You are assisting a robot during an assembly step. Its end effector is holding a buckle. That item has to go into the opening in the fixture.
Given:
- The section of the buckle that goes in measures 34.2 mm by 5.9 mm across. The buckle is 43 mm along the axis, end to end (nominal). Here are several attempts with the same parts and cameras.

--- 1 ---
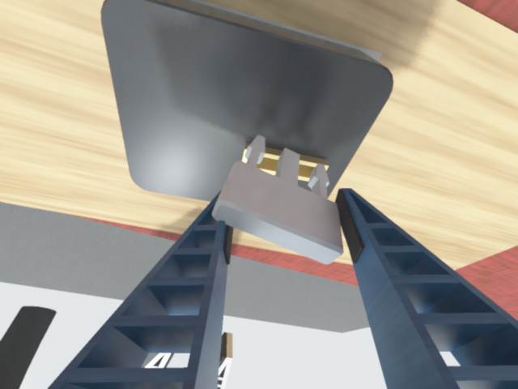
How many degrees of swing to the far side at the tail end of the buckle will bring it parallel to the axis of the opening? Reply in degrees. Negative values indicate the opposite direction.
4
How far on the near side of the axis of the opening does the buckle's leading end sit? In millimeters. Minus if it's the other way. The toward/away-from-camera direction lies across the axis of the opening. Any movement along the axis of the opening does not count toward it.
8.8
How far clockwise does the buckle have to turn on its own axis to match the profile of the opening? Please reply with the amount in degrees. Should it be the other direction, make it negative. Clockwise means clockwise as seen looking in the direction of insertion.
-9
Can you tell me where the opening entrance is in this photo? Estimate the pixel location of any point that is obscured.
x=284, y=167

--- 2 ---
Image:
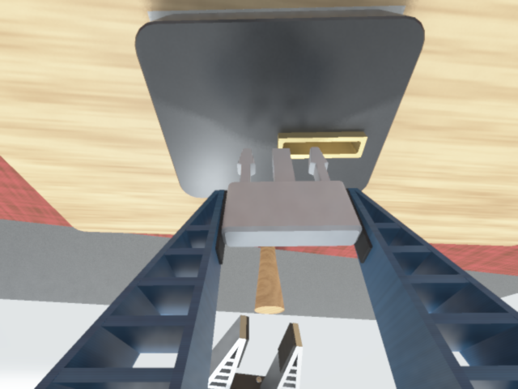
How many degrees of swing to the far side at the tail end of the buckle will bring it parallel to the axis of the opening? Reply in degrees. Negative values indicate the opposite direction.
0
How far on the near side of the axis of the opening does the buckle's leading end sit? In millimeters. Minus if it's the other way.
9.4
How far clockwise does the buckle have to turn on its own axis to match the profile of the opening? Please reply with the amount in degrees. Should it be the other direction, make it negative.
0
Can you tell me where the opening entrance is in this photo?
x=321, y=148

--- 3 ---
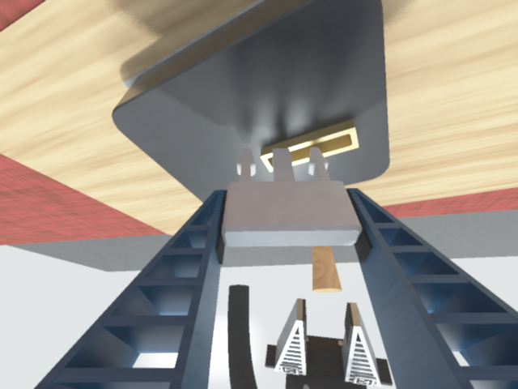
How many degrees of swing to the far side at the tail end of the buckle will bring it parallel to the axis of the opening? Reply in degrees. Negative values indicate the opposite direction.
10
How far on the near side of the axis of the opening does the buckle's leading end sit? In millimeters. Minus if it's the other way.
1.9
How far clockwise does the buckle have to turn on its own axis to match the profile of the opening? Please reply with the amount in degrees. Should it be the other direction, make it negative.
-25
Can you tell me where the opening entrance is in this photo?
x=307, y=152

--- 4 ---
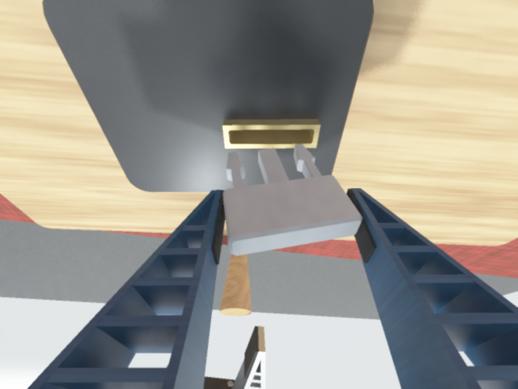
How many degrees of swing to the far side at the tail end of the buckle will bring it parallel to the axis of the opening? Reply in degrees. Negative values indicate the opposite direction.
-1
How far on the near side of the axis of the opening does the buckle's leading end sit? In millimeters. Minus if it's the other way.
-5.0
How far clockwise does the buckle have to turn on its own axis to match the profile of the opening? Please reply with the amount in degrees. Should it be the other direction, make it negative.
1
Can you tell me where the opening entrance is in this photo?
x=271, y=137

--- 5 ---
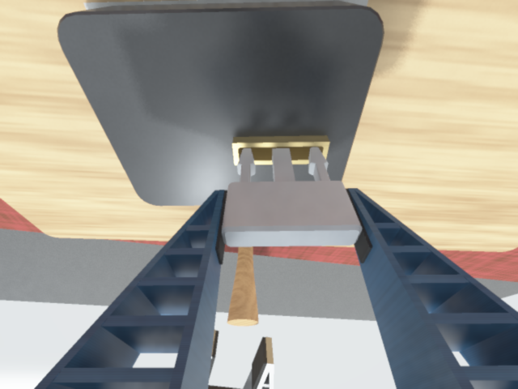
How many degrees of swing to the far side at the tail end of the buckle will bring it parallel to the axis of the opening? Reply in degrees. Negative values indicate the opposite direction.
0
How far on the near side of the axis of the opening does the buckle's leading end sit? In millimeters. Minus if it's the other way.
0.0
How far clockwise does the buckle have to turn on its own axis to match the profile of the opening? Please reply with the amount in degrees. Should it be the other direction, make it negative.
0
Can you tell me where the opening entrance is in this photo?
x=280, y=153

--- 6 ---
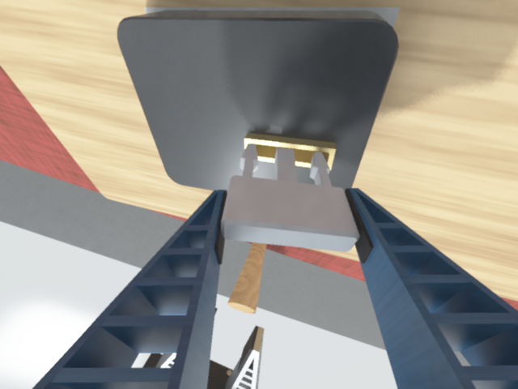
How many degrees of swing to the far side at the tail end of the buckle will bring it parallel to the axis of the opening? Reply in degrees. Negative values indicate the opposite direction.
3
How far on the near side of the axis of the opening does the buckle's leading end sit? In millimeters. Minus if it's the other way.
2.7
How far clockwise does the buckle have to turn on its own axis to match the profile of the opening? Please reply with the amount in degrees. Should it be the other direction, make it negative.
-8
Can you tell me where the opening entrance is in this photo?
x=287, y=154
